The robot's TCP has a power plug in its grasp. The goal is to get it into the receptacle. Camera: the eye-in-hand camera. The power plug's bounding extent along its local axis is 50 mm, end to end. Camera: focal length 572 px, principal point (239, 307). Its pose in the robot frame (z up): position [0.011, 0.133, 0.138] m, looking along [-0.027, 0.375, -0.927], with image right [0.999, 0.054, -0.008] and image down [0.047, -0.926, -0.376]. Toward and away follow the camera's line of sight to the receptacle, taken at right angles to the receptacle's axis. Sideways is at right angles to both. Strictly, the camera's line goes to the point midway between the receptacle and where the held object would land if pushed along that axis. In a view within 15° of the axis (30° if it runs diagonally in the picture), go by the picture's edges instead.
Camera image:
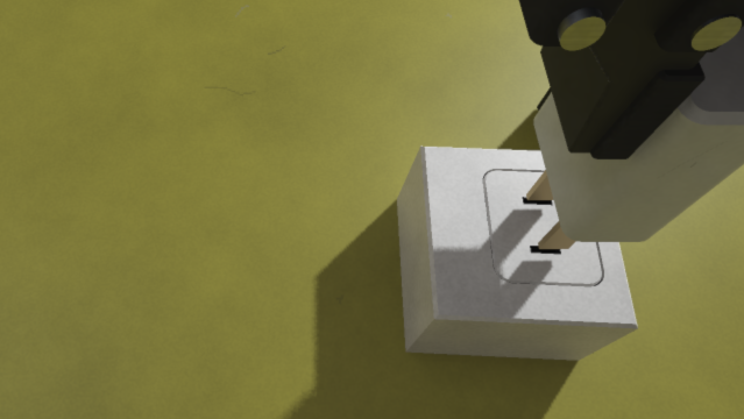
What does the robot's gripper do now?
Roll the power plug 3° clockwise, as seen from its rear end. Then push it straight in.
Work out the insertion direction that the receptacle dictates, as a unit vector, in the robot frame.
[0.00, 0.00, -1.00]
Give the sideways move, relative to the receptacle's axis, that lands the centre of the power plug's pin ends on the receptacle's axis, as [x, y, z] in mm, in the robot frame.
[0.1, 0.5, 0.0]
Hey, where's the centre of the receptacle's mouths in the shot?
(541, 225)
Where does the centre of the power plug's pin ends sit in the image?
(545, 222)
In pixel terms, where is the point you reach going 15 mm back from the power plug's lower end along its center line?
(582, 181)
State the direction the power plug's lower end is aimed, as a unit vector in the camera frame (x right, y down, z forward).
[0.00, 0.40, 0.92]
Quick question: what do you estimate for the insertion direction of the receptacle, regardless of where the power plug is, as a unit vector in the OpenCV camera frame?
[0.01, 0.38, 0.93]
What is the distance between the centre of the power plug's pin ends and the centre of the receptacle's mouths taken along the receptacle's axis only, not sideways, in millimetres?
2.1
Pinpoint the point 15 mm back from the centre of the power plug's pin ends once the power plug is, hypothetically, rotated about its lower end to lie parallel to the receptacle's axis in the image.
(582, 183)
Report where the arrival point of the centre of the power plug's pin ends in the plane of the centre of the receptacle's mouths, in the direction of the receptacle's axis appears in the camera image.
(541, 226)
